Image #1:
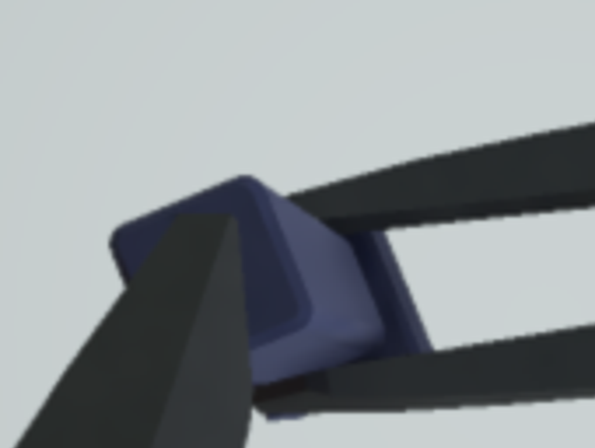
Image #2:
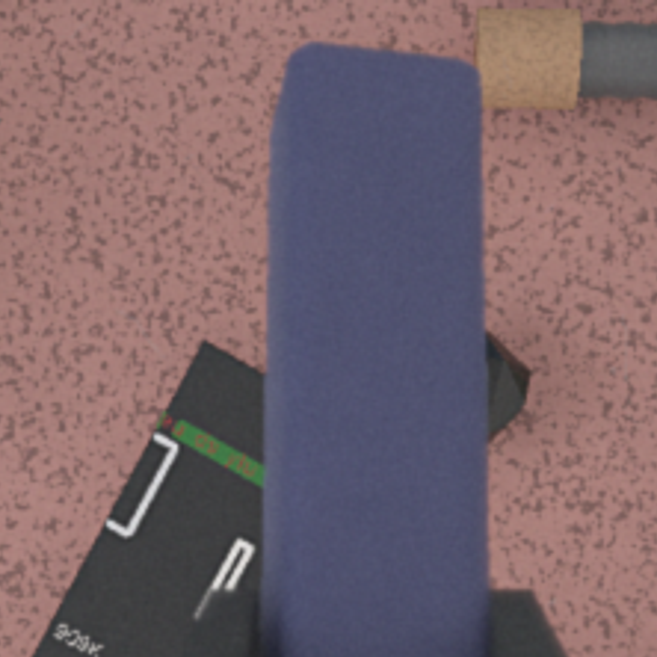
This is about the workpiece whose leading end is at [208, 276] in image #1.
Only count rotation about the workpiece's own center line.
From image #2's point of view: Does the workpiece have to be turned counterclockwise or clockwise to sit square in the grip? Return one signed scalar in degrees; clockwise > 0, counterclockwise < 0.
-11
